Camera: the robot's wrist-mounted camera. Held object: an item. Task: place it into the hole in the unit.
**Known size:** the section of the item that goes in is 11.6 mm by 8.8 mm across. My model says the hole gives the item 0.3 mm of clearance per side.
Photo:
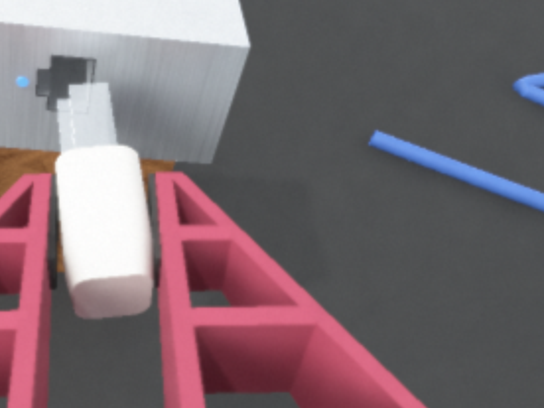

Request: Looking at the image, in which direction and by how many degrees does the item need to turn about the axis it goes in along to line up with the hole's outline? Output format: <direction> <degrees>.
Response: clockwise 7.6
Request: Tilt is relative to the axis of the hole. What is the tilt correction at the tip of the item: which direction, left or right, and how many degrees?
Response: Right, 5.6°
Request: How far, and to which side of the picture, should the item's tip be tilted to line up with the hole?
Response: 5.6° to the right
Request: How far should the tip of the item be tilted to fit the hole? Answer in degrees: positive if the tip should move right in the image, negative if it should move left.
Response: +5.6°
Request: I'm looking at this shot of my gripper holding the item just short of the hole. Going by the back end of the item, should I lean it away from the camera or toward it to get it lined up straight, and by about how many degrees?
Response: Toward the camera, 5.2°
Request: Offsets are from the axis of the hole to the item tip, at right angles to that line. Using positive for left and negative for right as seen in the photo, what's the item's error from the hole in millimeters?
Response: -3.4 mm
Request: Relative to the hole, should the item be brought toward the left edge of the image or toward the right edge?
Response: It should be brought toward the left edge.
